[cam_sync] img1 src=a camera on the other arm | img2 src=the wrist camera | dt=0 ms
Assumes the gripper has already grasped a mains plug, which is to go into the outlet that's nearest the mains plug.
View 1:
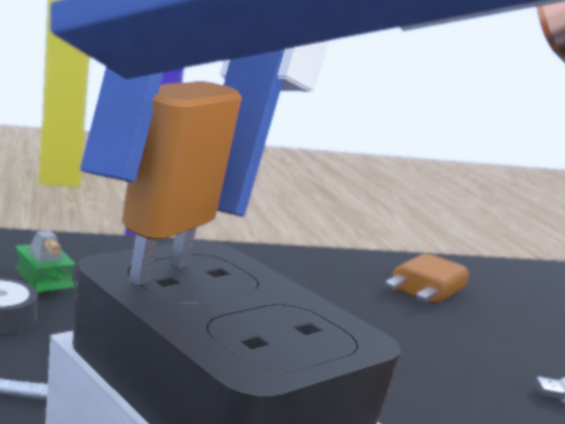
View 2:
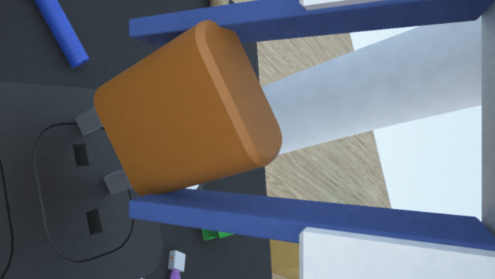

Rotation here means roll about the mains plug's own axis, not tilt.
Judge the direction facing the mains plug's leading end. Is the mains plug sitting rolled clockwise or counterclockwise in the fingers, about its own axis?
Clockwise
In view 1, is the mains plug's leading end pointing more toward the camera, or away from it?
Away
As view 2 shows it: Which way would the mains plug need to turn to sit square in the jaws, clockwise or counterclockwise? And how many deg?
18° clockwise
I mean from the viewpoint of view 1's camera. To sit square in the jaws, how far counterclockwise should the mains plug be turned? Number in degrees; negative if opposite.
-18
